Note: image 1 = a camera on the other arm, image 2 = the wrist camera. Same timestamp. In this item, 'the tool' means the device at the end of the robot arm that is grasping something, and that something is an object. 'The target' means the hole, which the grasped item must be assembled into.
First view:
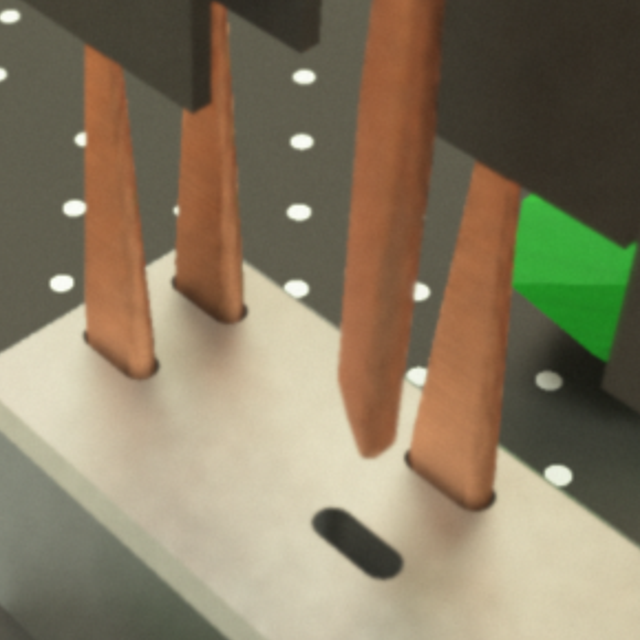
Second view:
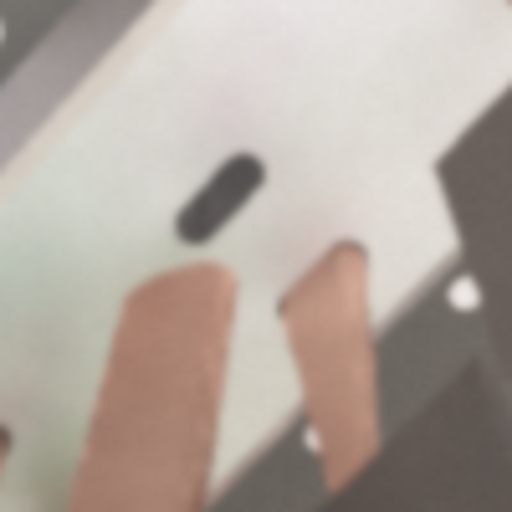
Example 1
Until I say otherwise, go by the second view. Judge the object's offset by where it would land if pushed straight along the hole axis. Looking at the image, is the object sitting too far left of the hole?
Yes
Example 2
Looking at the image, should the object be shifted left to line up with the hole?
No
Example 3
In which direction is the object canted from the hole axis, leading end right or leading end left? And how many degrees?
5 degrees right
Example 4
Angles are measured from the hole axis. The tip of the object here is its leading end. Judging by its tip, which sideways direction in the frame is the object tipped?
Right
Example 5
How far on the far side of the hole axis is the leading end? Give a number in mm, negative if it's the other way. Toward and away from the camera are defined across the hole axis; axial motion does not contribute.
-1
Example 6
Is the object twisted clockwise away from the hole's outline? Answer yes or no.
Yes
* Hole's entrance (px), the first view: (357, 542)
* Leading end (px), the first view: (363, 433)
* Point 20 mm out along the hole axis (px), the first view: (370, 412)
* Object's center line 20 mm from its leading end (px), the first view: (378, 288)
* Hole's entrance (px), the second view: (219, 199)
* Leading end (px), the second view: (184, 276)
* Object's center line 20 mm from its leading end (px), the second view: (164, 374)
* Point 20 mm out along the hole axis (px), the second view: (224, 278)
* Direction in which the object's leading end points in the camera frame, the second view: [0.06, -0.38, 0.92]
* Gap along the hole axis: 21 mm
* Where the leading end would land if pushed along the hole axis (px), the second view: (184, 195)
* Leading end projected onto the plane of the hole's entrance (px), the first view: (350, 568)
